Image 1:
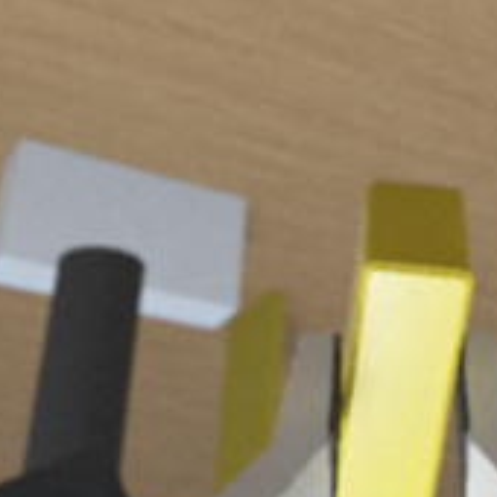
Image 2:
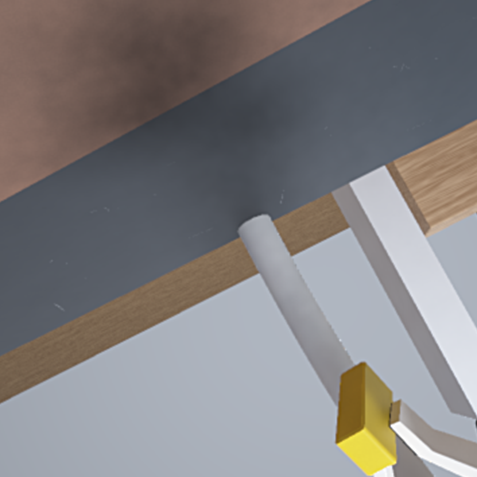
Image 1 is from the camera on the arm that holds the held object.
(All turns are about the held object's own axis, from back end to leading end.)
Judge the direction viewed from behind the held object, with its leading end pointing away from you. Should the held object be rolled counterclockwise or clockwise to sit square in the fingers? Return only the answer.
counterclockwise
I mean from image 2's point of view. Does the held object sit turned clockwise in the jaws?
no
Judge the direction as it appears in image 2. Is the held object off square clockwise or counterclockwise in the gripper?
counterclockwise
